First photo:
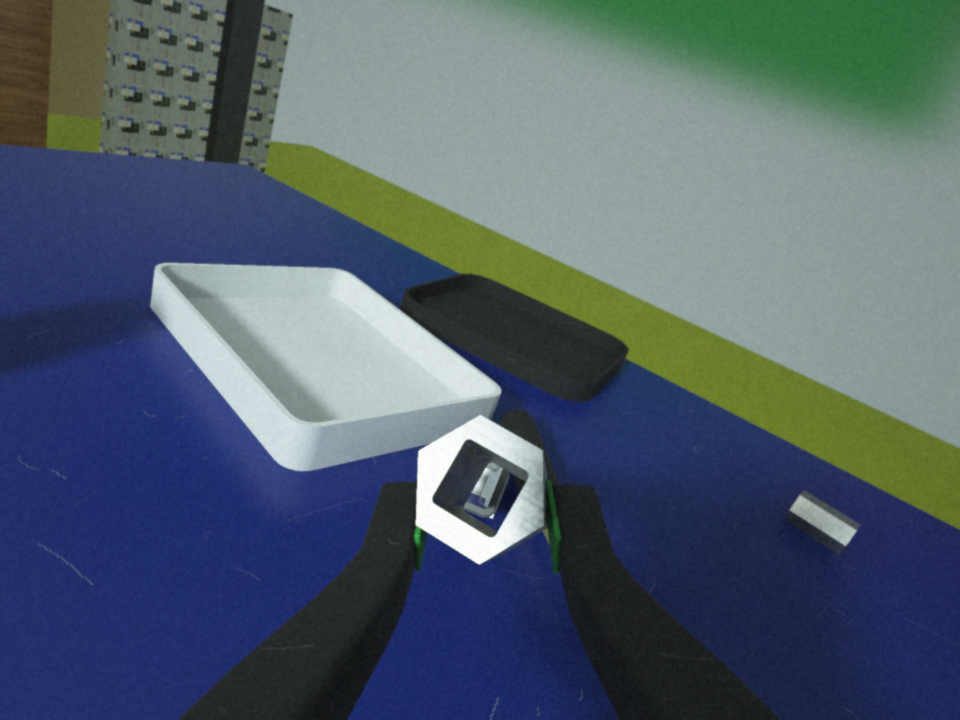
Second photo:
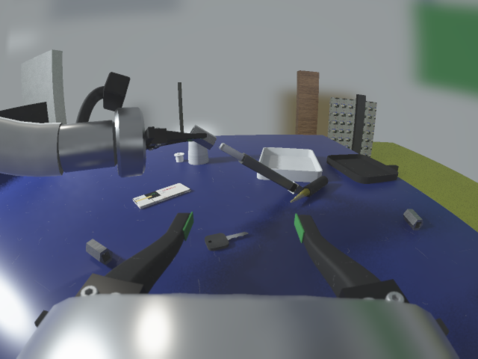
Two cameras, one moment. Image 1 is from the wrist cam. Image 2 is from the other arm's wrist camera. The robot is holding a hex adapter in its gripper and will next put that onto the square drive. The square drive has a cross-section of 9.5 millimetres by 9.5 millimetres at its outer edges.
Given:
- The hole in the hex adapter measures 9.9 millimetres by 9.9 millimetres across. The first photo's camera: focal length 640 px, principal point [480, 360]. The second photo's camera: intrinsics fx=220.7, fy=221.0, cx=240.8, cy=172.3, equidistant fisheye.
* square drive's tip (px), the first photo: [473, 478]
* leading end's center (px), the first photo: [500, 499]
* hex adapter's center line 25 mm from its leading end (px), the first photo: [484, 489]
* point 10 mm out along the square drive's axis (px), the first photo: [471, 475]
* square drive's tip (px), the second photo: [221, 145]
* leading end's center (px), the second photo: [212, 143]
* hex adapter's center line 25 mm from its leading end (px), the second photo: [195, 133]
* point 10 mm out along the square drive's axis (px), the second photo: [214, 142]
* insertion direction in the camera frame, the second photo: [0.77, 0.41, 0.50]
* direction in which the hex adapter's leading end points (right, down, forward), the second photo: [0.81, 0.44, 0.39]
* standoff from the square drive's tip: 13.5 mm
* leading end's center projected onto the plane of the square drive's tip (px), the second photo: [221, 148]
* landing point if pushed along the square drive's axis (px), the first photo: [498, 499]

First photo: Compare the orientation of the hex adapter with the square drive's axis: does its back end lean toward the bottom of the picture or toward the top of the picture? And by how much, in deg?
up, 3°

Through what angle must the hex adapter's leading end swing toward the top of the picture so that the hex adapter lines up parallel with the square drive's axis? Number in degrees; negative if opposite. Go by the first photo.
3

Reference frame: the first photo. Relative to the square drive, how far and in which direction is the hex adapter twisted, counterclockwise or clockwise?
It's twisted 8° clockwise.

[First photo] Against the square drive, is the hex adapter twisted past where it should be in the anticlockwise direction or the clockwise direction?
clockwise

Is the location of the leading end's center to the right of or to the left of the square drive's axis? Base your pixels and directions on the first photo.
right

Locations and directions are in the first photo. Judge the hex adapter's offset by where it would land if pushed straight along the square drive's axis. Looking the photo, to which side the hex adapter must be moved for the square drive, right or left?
Left

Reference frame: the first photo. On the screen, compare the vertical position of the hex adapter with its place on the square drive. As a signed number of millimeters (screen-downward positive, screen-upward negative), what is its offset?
+4.2 mm

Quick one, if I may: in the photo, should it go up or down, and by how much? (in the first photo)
Up, 4.2 mm
